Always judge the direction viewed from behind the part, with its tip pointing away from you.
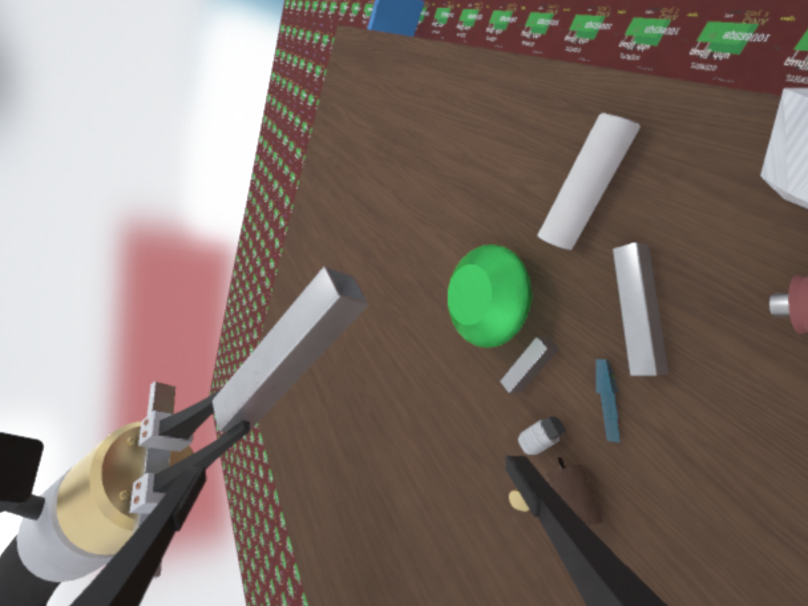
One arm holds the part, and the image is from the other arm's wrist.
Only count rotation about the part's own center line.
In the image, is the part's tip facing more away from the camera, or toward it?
toward

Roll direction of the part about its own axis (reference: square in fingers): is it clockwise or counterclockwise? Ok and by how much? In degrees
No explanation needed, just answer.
8° clockwise
